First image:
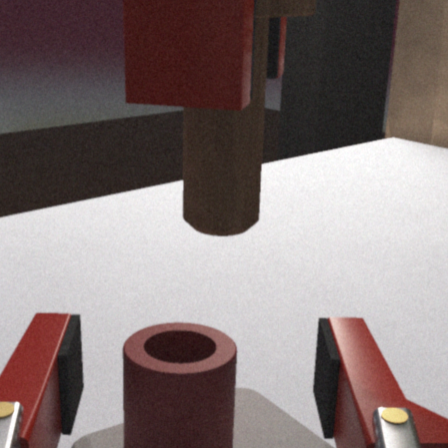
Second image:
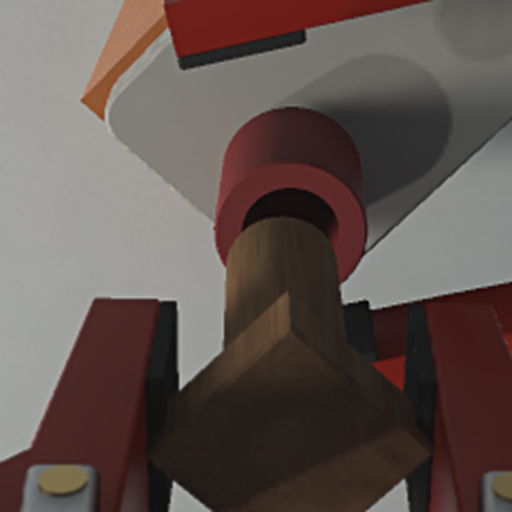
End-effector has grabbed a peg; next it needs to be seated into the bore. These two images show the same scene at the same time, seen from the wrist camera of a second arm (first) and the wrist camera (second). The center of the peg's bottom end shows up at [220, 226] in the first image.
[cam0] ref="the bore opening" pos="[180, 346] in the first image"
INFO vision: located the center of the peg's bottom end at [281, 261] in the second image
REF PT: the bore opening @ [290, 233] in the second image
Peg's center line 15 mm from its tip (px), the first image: [222, 153]
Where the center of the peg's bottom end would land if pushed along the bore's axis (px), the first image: [216, 348]
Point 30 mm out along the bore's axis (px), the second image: [289, 319]
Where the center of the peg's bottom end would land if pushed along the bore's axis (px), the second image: [283, 188]
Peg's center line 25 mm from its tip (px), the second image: [285, 346]
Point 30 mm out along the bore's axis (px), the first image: [182, 212]
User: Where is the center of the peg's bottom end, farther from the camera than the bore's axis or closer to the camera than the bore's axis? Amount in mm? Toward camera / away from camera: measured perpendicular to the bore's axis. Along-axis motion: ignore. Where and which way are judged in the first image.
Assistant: 0.6 mm closer
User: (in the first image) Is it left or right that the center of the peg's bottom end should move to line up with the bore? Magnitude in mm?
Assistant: 7.8 mm left
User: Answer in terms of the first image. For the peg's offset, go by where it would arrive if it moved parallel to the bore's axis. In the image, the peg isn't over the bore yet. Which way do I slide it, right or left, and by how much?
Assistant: Left, 7.8 mm
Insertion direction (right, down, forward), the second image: [0.00, -0.37, 0.93]
